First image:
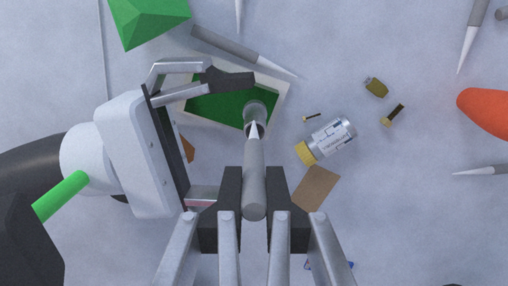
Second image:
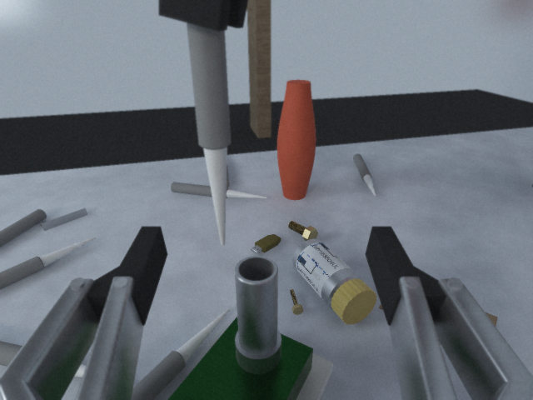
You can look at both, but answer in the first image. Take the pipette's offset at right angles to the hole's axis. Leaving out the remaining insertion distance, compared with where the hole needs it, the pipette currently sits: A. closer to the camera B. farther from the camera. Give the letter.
A

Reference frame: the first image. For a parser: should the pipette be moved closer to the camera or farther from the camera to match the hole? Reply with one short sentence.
It should be moved farther from the camera.
